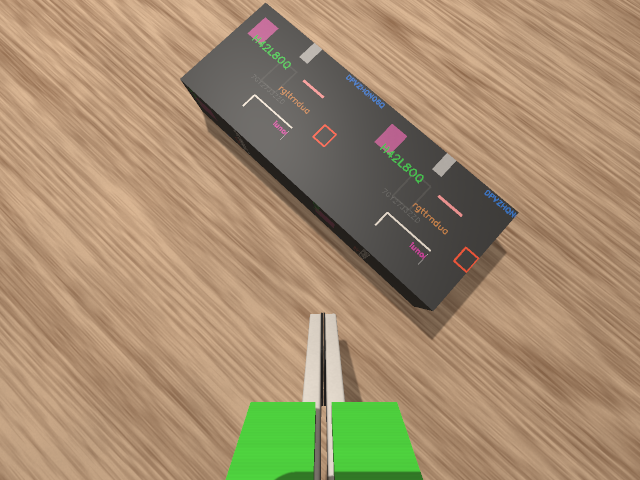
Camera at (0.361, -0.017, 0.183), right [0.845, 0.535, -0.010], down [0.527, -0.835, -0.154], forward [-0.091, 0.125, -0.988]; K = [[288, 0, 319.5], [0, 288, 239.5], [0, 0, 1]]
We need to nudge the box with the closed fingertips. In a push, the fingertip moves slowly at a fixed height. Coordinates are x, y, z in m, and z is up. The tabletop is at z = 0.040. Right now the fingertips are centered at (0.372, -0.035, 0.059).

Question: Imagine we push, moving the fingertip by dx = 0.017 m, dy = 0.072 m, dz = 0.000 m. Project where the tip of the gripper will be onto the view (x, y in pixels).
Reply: (442, 213)

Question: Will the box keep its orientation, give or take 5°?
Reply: No.

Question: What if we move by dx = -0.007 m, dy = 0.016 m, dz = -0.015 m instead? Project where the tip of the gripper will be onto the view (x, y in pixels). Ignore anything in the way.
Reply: (328, 293)

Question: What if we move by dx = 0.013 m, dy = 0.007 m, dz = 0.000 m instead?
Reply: (358, 338)
